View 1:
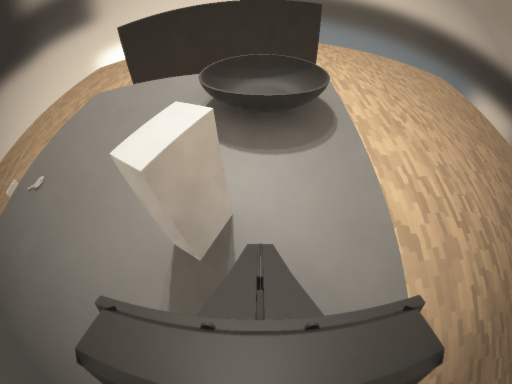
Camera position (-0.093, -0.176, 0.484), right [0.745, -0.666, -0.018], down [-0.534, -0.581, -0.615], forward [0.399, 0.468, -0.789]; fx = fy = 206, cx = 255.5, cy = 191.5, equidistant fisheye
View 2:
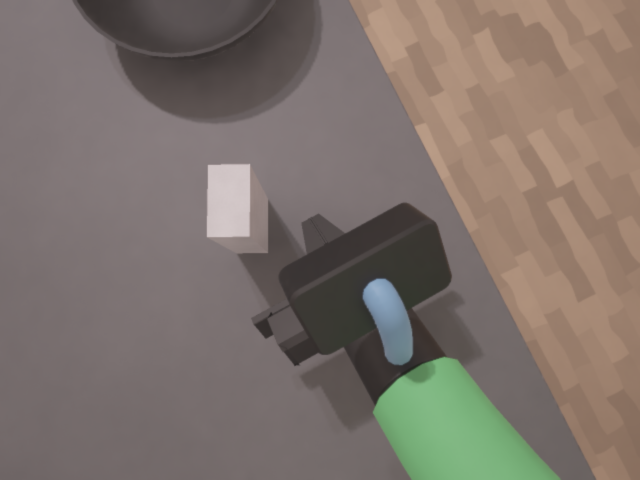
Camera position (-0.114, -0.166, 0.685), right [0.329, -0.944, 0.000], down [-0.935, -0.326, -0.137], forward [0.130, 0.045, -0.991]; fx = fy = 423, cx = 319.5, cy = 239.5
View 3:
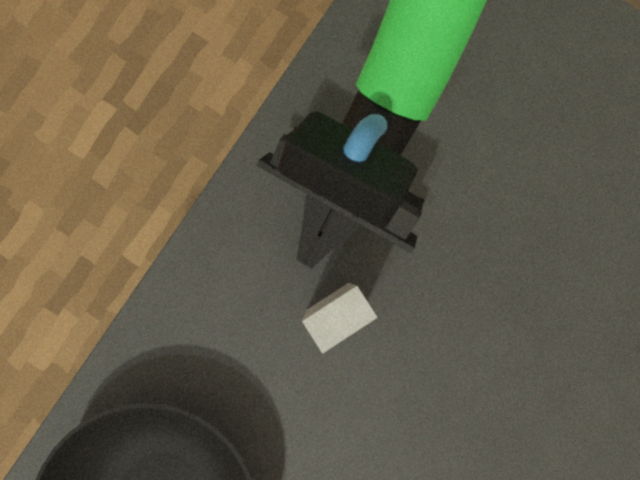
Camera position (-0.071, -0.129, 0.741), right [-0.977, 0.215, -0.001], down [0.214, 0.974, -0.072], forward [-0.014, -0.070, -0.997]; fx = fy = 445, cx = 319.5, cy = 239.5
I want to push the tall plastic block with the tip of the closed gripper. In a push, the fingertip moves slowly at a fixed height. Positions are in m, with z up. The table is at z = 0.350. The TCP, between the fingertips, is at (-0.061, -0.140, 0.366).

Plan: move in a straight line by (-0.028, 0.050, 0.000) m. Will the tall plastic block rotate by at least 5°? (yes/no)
yes
